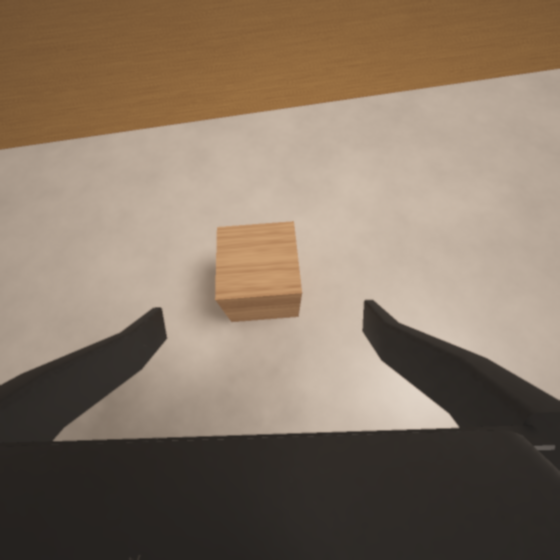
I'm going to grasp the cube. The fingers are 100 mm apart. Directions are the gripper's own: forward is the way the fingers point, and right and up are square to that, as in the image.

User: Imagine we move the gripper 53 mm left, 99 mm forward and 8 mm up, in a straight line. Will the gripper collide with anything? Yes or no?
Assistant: Yes

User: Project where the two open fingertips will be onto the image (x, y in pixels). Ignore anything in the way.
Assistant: (148, 266) and (266, 262)

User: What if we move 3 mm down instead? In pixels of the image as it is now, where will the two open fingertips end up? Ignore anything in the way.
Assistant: (166, 329) and (362, 322)

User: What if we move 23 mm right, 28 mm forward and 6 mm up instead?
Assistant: (220, 293) and (387, 287)

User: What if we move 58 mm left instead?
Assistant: (51, 327) and (248, 320)

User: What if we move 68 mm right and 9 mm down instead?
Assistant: (300, 334) and (495, 327)

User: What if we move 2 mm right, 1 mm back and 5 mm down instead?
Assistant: (170, 333) and (367, 326)

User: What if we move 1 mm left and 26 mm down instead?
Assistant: (171, 368) and (358, 361)

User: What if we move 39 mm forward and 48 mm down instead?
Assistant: (198, 362) and (342, 357)

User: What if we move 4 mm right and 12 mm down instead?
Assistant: (176, 343) and (369, 337)
